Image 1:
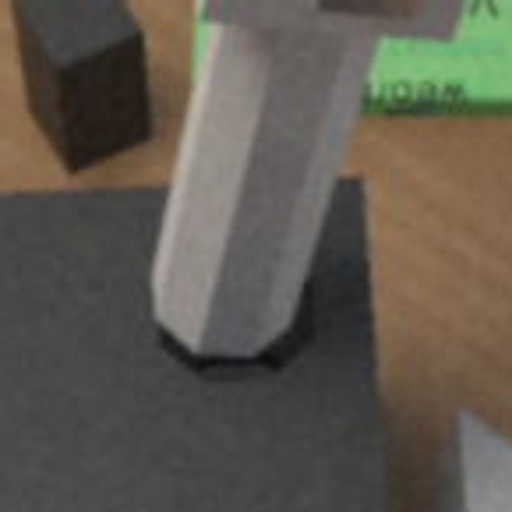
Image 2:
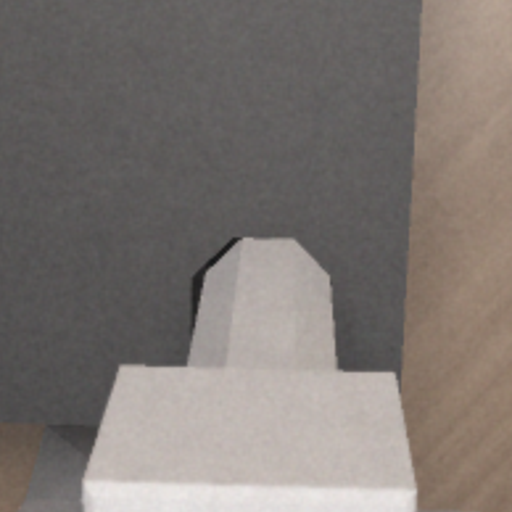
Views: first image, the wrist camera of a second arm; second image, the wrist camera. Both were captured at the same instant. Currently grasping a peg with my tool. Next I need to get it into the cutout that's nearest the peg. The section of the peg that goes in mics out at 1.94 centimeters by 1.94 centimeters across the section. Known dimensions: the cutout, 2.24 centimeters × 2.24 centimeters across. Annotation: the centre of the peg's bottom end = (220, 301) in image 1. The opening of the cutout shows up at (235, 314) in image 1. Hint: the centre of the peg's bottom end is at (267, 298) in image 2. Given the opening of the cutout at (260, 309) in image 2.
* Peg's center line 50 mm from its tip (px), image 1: (284, 62)
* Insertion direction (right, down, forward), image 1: [0.02, 0.35, 0.94]
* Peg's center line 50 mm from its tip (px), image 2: (260, 418)
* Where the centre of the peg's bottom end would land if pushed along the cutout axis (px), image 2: (267, 296)
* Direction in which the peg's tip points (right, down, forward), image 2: [0.01, -0.47, 0.88]
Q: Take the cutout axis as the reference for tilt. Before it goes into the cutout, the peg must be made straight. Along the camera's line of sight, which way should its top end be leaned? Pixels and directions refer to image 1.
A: Toward the camera
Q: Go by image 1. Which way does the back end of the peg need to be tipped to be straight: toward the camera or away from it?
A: The back end needs to be tipped toward the camera.
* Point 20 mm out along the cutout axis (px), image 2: (254, 326)
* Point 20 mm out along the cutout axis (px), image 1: (232, 231)
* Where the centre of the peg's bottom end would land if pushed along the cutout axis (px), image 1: (221, 308)
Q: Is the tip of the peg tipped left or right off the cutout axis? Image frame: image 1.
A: Left
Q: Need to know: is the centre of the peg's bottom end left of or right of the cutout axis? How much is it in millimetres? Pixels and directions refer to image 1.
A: Left, 2 mm
